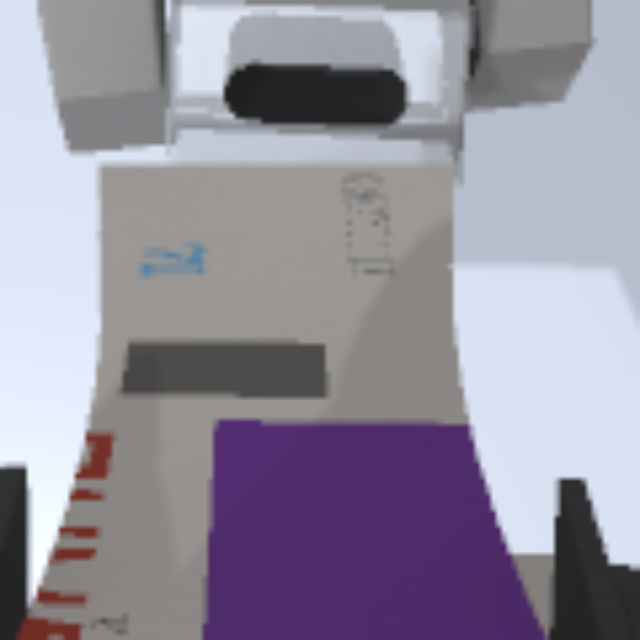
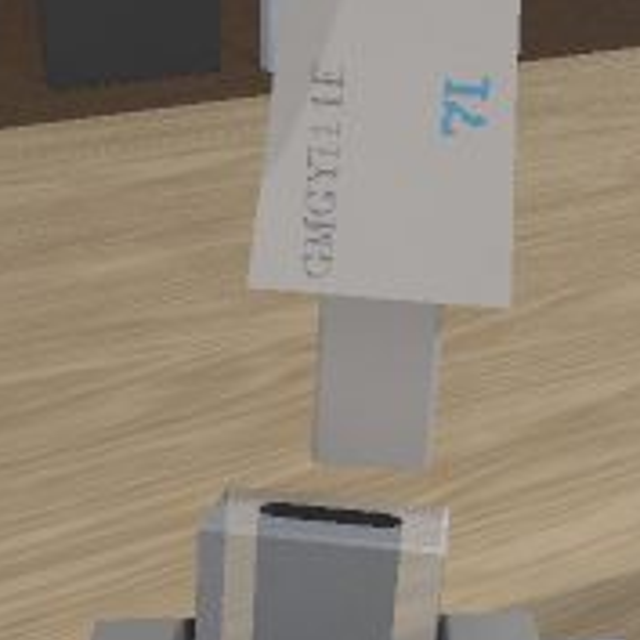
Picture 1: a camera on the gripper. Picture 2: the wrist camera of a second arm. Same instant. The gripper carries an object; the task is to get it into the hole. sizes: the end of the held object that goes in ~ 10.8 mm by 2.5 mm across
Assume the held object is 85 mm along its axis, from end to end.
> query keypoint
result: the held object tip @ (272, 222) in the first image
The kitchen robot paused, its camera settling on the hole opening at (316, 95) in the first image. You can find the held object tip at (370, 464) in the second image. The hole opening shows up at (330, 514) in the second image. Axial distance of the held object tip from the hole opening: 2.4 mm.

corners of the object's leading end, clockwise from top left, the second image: (316, 457), (425, 465), (425, 472), (313, 463)
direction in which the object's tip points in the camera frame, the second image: [-0.08, 0.95, 0.30]
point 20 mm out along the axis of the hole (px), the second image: (346, 275)
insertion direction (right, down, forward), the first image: [0.10, -0.30, 0.95]
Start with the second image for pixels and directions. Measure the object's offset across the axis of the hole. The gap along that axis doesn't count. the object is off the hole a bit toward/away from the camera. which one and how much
away, 8 mm
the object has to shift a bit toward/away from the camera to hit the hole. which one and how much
toward, 8 mm
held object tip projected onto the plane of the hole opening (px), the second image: (368, 489)
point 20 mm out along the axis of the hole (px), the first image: (320, 175)
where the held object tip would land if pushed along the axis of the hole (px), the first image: (272, 212)
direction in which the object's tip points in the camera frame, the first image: [0.10, -0.32, 0.94]
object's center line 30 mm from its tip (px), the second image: (395, 115)
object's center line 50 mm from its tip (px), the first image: (276, 549)
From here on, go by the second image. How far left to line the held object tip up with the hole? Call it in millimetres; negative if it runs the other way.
3
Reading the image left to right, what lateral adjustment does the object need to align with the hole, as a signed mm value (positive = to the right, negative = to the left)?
-3 mm
